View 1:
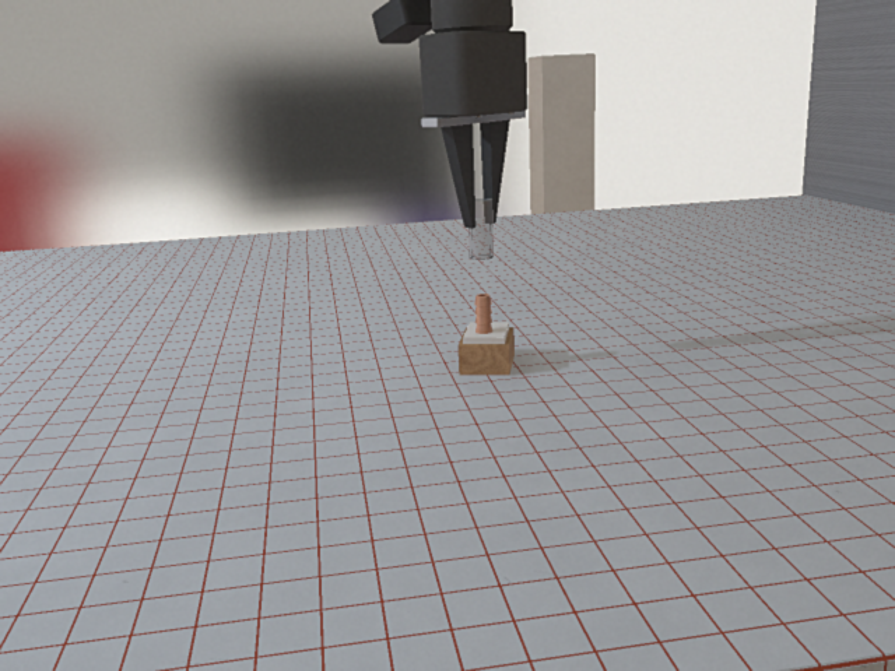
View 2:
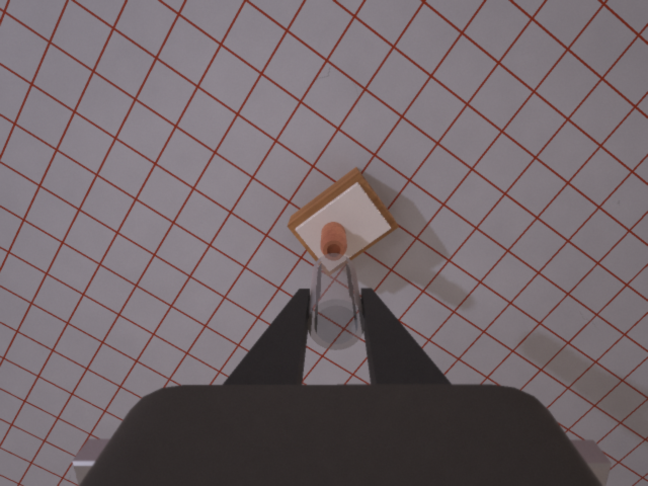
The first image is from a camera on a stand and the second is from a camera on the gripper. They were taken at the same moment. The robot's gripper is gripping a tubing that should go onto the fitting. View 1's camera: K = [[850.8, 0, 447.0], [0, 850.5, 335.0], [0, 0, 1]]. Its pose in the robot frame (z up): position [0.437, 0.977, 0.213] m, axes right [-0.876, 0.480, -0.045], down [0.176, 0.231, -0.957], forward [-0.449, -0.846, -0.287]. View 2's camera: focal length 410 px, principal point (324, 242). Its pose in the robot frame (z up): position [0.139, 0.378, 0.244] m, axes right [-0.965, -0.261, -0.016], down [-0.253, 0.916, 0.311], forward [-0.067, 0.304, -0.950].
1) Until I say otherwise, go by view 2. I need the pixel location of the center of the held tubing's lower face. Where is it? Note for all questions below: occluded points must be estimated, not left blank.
(334, 273)
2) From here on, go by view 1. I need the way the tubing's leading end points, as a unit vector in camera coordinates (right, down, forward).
[0.04, 0.96, 0.28]
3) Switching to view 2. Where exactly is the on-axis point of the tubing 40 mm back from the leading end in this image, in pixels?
(335, 320)
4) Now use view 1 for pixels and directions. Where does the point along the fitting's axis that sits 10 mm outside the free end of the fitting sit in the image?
(482, 282)
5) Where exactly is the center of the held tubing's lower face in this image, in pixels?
(481, 257)
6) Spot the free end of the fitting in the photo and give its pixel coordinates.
(482, 295)
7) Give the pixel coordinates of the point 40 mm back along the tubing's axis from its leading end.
(479, 203)
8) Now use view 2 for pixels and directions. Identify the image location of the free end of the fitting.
(333, 250)
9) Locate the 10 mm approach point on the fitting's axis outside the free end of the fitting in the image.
(333, 257)
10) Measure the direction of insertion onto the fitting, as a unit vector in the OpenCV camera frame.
[0.02, -0.31, 0.95]
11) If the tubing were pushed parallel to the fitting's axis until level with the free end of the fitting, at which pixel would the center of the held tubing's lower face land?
(333, 250)
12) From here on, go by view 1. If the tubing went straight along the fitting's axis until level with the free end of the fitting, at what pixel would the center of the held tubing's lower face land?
(482, 295)
